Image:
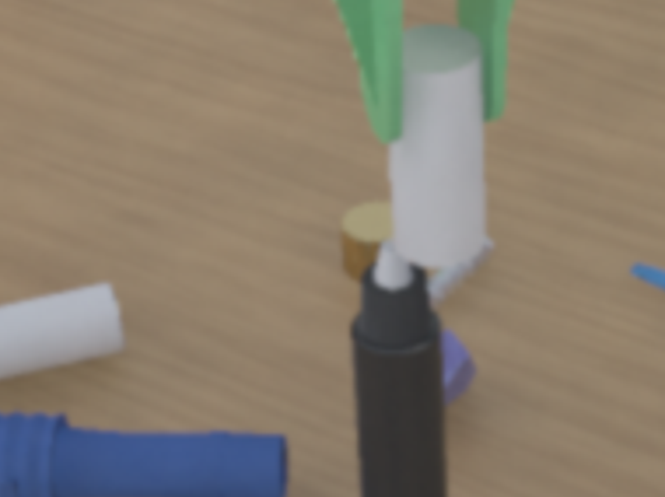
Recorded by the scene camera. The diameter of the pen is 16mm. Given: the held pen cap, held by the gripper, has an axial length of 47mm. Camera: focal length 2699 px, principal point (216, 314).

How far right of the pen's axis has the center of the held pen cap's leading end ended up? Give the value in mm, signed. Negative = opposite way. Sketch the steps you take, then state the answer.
Leading end at (439, 241), pen at (392, 245)
Gap along the axis ≈ 0.3 mm
Pushed straight on, it lands at (439, 242)
Its miss has a component of 46.8 px right
Scale that way ≈ 4.74 px/mm
Offset = 46.8 / 4.74 = 9.9 mm
Final answer: 9.9
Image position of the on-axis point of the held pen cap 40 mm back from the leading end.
(434, 80)
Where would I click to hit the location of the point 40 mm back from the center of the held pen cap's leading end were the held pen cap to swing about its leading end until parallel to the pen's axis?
(433, 78)
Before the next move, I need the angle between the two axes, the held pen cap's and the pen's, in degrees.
1°
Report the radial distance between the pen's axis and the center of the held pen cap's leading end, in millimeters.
9.9 mm
